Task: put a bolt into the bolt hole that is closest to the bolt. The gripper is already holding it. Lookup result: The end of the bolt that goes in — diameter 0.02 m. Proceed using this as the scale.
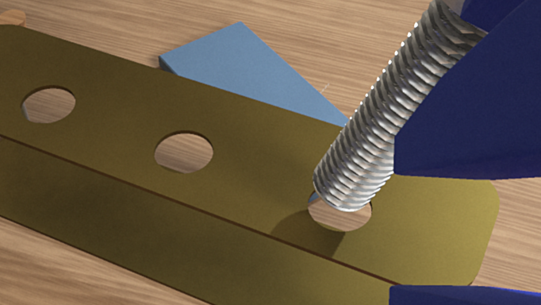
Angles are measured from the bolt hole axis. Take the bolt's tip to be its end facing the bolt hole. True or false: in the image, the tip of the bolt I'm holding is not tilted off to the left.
False
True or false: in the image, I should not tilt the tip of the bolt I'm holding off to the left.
True
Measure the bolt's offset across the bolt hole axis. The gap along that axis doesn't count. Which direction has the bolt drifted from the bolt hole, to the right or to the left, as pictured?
It has drifted to the left.
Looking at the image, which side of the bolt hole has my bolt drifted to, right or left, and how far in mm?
Left, 1.0 mm
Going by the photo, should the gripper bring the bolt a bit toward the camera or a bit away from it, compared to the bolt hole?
A bit away from the camera, 0.7 mm.
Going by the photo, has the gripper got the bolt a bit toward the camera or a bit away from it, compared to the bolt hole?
A bit toward the camera, 0.7 mm.
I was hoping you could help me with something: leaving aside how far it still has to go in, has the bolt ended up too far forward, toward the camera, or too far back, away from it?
forward
